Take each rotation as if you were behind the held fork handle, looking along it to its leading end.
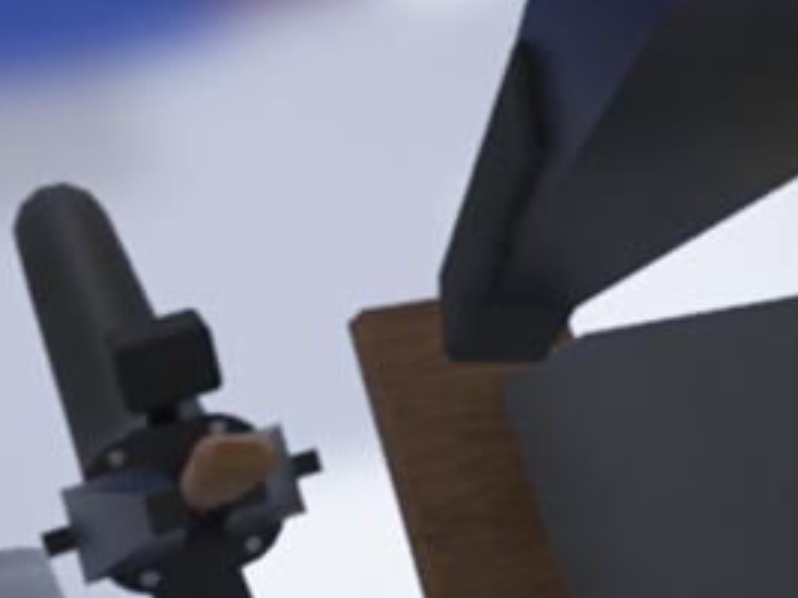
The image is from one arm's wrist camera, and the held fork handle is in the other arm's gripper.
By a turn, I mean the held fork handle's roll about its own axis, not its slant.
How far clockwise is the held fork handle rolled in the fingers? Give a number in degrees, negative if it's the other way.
-16
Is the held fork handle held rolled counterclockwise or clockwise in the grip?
Counterclockwise
